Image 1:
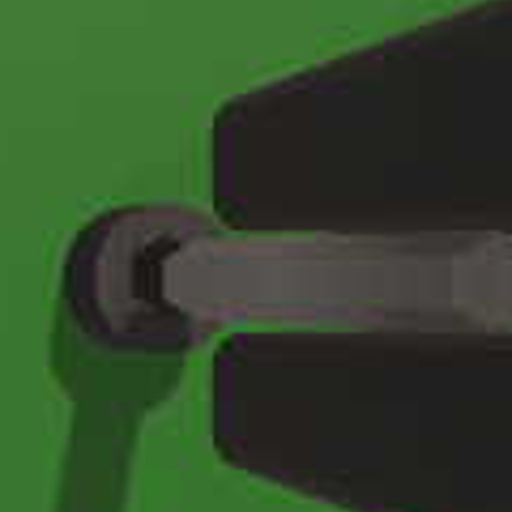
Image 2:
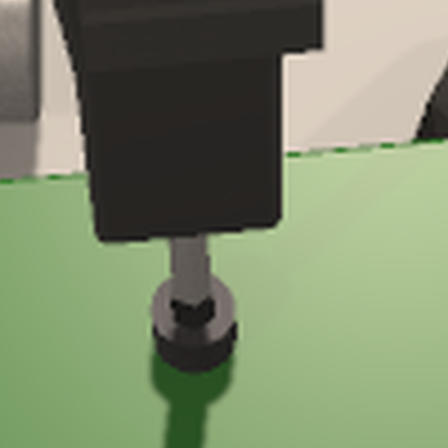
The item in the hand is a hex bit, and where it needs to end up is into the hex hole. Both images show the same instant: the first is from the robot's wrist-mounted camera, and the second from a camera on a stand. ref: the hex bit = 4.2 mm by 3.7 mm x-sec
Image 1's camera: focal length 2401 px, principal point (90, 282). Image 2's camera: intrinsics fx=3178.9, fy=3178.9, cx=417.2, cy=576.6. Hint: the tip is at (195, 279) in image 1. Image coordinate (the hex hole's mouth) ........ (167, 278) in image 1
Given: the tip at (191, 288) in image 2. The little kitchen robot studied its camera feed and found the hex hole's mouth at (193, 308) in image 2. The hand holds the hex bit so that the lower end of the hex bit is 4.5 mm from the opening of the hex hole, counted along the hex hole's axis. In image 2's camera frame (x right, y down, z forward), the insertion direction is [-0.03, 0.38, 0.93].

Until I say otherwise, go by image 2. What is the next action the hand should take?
It's lined up and straight, so slide it straight in.
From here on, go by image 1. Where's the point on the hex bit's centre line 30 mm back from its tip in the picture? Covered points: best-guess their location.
(443, 282)
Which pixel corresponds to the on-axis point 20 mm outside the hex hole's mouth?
(308, 277)
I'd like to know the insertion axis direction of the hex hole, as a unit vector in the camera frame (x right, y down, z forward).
[-0.30, 0.00, 0.95]
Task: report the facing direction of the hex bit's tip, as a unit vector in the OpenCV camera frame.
[-0.30, -0.01, 0.95]
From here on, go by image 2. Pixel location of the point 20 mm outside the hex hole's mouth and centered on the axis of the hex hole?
(186, 210)
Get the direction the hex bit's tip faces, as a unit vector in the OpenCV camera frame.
[-0.03, 0.37, 0.93]
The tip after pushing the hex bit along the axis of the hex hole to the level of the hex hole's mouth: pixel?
(193, 308)
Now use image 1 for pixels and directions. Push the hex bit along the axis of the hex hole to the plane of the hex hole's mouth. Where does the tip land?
(167, 279)
